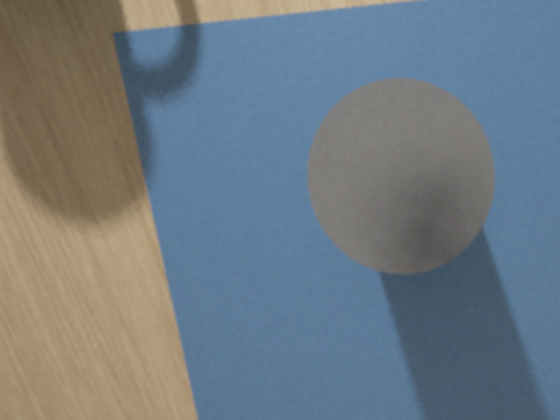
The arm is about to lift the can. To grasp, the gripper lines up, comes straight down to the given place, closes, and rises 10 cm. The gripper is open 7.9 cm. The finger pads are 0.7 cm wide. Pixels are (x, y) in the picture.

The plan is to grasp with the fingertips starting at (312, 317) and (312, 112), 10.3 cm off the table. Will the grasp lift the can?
No.
